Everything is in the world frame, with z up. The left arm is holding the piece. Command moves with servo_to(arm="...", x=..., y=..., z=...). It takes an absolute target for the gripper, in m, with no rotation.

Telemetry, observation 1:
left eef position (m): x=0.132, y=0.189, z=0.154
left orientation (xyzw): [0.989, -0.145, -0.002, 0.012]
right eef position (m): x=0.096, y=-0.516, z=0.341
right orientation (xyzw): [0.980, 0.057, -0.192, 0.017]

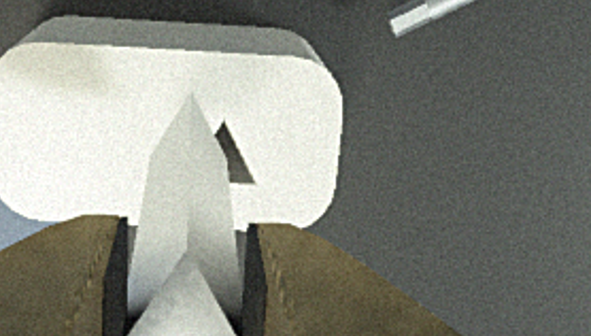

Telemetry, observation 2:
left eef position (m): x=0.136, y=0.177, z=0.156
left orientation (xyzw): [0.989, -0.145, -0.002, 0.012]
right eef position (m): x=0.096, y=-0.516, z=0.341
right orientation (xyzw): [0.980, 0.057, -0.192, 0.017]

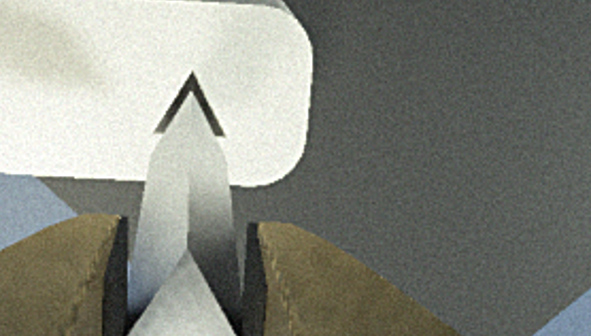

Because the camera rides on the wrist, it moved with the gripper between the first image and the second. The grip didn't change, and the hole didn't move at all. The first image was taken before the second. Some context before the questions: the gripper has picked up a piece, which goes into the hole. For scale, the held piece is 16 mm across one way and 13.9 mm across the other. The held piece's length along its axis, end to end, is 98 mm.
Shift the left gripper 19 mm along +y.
servo_to(arm="left", x=0.136, y=0.196, z=0.156)
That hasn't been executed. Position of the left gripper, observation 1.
x=0.132, y=0.189, z=0.154
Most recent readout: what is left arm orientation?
[0.989, -0.145, -0.002, 0.012]
